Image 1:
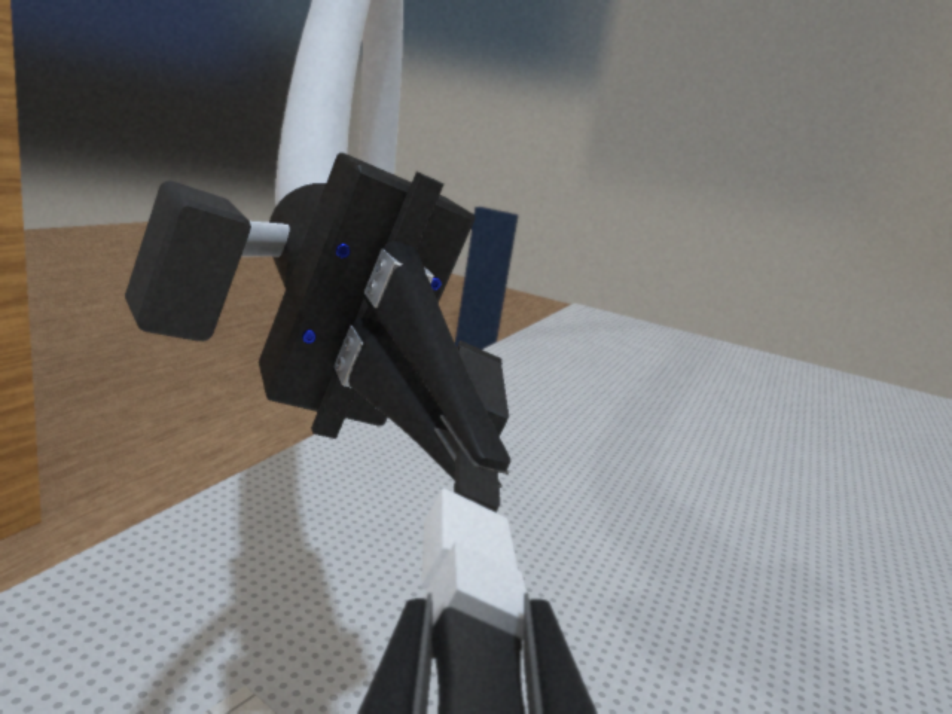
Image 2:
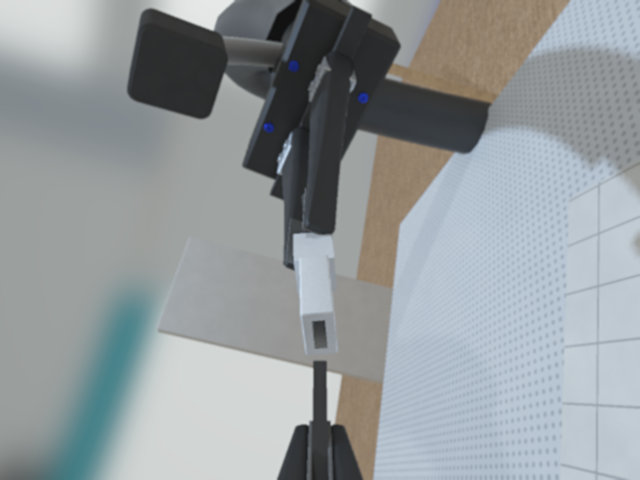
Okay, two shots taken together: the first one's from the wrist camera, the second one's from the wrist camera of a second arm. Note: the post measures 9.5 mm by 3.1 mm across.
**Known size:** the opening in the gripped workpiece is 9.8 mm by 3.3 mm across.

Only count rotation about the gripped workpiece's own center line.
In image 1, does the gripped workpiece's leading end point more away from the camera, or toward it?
Away
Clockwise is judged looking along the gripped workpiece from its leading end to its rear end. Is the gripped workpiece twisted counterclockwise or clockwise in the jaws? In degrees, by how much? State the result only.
Counterclockwise, 28°
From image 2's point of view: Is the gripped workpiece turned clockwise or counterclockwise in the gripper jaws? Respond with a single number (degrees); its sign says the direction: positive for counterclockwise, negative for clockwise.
28
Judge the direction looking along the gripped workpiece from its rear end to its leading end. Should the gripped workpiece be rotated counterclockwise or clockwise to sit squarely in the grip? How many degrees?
Counterclockwise, 28°
